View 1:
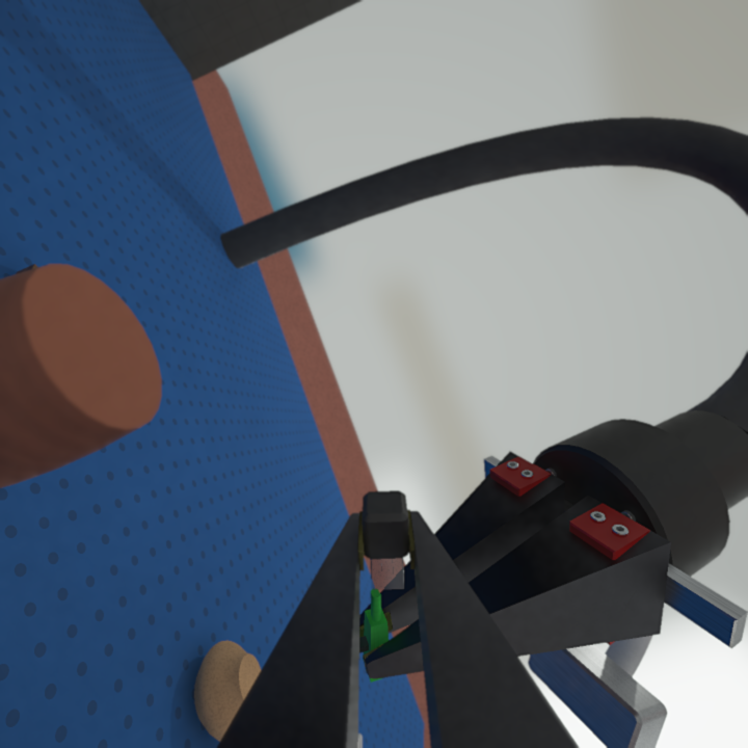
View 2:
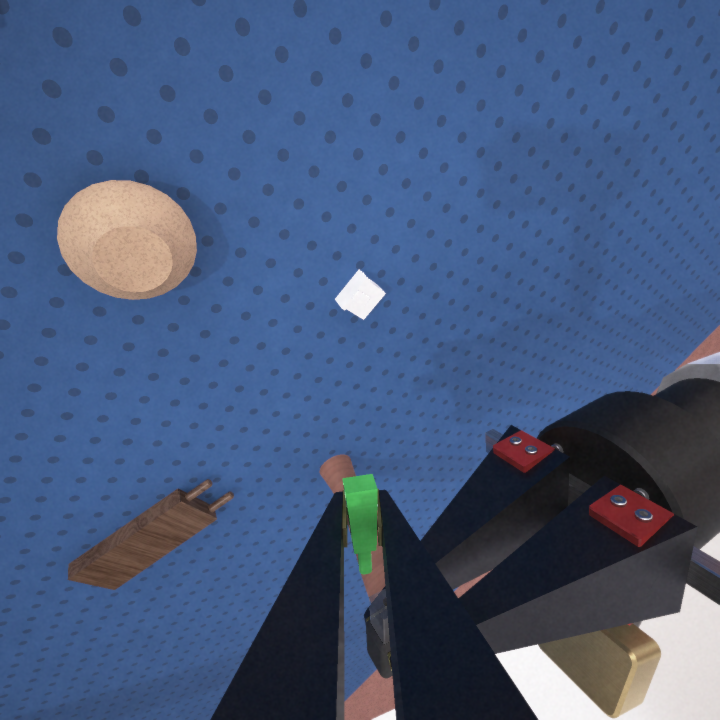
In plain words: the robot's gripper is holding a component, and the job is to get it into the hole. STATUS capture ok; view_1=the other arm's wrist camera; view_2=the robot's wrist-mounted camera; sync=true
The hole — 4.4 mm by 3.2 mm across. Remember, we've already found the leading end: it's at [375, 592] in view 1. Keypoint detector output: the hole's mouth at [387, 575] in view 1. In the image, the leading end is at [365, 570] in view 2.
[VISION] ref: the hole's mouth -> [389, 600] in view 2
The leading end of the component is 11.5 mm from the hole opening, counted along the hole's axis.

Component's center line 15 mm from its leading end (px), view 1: [376, 631]
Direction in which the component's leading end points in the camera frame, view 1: [-0.02, -0.95, -0.32]
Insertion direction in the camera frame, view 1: [-0.04, -0.95, -0.32]
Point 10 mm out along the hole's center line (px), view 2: [389, 575]
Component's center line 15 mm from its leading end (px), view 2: [362, 528]
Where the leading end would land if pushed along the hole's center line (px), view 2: [367, 599]
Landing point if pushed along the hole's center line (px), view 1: [373, 561]

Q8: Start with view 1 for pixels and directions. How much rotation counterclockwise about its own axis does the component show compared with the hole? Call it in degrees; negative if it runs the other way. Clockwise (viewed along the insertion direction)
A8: -18

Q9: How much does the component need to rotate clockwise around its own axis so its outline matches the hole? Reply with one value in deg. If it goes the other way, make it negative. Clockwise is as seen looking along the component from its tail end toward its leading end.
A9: -18

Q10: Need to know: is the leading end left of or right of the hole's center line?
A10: Left

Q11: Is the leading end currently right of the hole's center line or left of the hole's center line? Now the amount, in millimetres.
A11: 3.7 mm left

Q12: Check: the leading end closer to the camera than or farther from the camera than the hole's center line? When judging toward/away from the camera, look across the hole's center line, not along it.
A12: Farther

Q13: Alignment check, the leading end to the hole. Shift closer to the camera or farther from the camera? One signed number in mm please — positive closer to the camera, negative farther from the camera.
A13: 5.7

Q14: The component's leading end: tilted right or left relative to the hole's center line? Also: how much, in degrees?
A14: 1° right

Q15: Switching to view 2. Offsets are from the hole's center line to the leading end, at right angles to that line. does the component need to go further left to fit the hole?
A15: no

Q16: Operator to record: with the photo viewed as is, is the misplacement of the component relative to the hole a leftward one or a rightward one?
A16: Leftward
